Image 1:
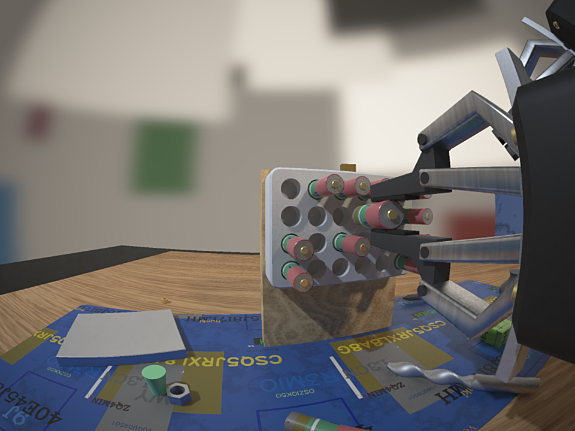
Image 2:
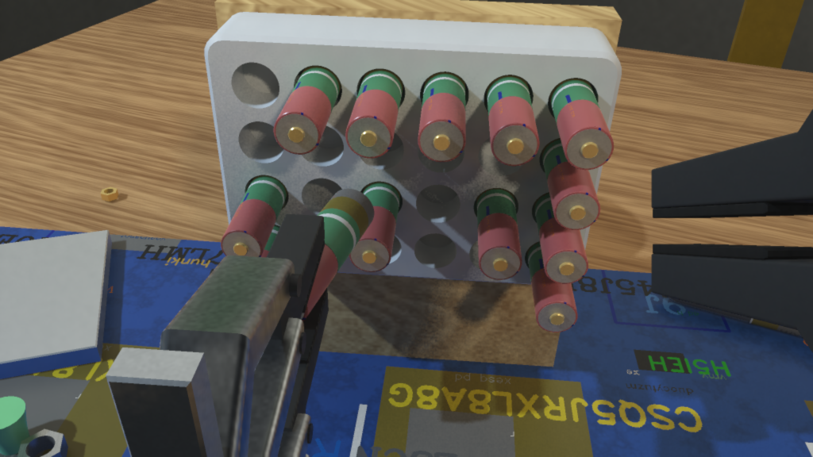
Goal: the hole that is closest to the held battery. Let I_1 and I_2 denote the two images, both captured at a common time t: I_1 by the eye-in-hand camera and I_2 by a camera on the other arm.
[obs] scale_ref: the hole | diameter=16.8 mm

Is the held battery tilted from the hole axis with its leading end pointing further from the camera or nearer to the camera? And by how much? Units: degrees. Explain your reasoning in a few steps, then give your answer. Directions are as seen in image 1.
If it were straight, the held battery would be seen about 30° from end-on
It's seen about 17° from end-on
Its tail end leans 30 - 17 = 13° nearer to the camera, so its leading end points further from the camera
Answer: 13° further
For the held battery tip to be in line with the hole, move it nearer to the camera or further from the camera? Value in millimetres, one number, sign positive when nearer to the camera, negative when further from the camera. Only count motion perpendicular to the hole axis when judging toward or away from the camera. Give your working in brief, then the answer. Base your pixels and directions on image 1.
Image 1: leading end at (362, 216), hole at (341, 216)
Image 2: leading end at (353, 208), hole at (380, 149)
Let g be the gap along the axis, d the offset away from image 1's camera, and s the offset downward in image 1
s ≈ -0.1 mm
In image 1 it looks 13.9 mm out along the axis: 0.43 g + 0.9 d = 13.9
In image 2 it looks 19.8 mm out along the axis: 0.46 g - 0.16 d + 0.87 s = 19.8
Solving: g = 41.7 mm, d = -4.5 mm
Answer: -4.5
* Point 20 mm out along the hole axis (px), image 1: (352, 216)
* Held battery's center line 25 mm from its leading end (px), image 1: (374, 215)
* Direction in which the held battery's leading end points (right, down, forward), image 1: [0.02, 0.02, 1.00]
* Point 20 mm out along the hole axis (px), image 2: (374, 175)
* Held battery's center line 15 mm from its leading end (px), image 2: (334, 233)
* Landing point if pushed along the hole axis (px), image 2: (368, 147)
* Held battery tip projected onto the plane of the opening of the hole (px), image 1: (337, 216)
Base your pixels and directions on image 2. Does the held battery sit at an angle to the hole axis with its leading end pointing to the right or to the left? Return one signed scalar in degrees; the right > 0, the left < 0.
+13
